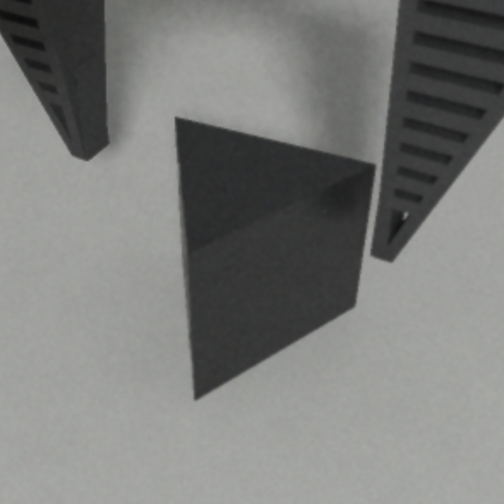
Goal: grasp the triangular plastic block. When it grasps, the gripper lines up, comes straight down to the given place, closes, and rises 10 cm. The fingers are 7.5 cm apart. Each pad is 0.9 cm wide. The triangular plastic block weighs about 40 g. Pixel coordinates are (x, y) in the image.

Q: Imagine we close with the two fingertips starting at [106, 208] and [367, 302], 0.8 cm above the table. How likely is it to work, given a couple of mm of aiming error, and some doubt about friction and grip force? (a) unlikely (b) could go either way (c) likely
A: c
